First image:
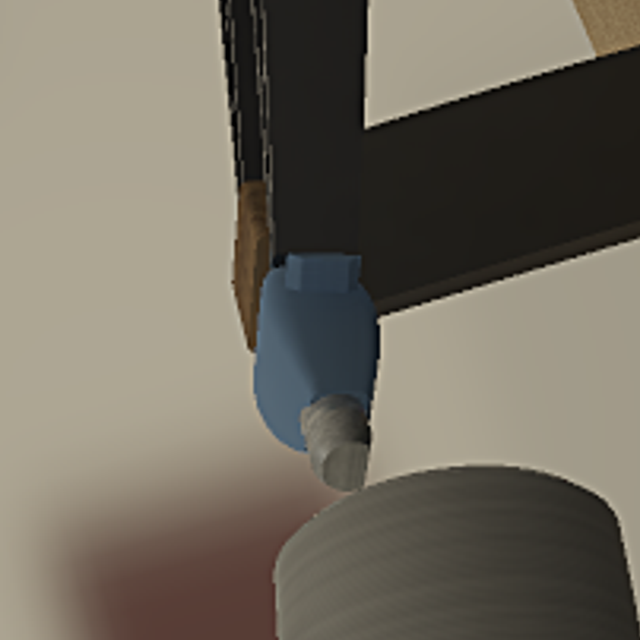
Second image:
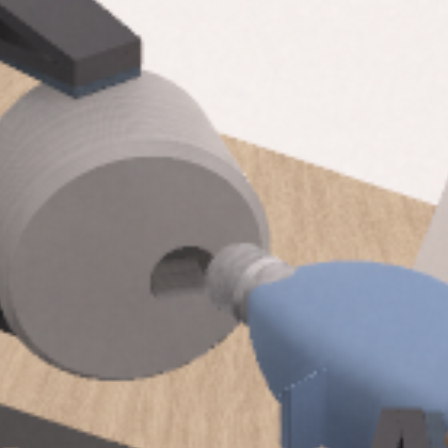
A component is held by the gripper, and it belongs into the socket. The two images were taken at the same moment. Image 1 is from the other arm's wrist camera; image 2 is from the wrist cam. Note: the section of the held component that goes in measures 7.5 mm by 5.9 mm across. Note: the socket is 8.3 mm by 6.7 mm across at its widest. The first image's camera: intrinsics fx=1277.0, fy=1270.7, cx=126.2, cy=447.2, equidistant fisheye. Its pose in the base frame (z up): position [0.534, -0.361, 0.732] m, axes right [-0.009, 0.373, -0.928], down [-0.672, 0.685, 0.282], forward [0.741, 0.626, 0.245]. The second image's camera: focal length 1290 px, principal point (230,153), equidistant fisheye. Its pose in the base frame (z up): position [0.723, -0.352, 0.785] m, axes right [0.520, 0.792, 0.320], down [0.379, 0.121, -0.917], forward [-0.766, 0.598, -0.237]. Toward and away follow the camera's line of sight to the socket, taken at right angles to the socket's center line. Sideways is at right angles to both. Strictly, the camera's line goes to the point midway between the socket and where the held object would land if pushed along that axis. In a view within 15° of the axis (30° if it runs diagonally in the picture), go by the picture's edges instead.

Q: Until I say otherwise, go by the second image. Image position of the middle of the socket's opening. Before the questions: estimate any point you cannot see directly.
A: (185,277)
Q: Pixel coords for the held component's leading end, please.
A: (227,271)
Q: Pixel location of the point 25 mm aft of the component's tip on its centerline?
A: (404,375)
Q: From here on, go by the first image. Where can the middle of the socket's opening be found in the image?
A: (450,575)
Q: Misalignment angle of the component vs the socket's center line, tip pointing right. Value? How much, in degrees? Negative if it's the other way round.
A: 7.8
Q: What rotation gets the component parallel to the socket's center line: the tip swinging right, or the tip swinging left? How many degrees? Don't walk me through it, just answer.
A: left, 7.8°
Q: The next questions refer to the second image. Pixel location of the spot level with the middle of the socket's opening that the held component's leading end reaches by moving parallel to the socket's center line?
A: (195,212)
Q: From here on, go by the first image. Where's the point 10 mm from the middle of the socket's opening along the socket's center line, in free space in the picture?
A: (438,485)
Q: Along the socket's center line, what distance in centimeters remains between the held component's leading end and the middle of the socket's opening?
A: 1.3 cm
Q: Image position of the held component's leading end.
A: (350,467)
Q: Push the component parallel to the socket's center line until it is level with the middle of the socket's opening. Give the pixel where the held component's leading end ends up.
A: (362,582)
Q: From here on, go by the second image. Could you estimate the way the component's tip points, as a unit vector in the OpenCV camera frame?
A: [-0.64, -0.32, 0.70]
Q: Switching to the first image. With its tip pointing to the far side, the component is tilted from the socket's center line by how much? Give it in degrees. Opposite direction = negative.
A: -22.2
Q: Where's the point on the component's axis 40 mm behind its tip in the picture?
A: (291,287)
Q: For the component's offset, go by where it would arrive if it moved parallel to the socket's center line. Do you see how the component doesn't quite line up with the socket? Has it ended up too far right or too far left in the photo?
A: It's ended up too far left.
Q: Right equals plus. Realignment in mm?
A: 8 mm
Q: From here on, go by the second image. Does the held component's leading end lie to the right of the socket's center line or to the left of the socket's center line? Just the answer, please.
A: right
